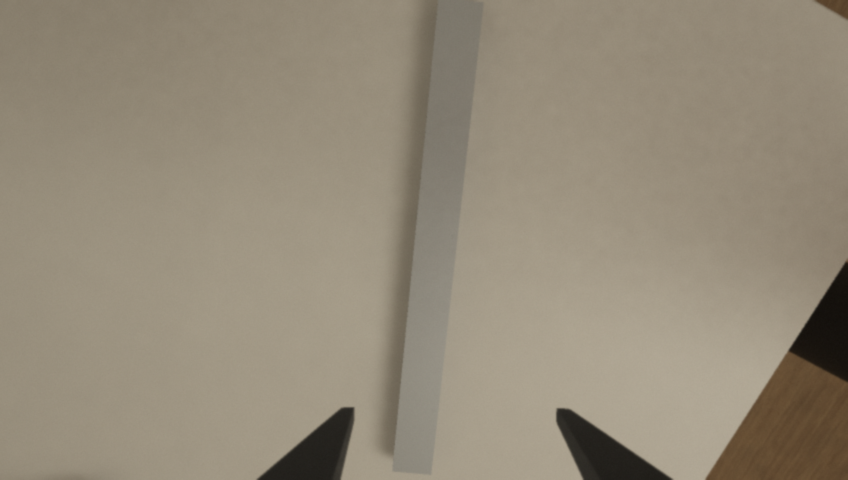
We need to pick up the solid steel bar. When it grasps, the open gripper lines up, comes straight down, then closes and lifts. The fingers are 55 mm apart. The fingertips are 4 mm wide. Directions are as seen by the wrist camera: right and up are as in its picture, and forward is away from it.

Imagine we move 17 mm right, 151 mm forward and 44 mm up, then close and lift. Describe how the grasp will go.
A finger hits the solid steel bar on the way in.

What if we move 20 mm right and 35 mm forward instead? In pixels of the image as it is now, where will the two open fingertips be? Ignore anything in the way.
(426, 378) and (587, 379)

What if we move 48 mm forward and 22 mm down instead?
(372, 429) and (522, 430)

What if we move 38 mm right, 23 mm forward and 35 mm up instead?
(483, 277) and (656, 278)

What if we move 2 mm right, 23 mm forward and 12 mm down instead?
(370, 426) and (543, 427)

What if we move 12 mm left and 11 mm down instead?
(308, 452) and (510, 453)

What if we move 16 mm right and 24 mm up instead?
(411, 323) and (613, 325)

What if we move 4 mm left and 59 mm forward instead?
(364, 361) and (506, 362)
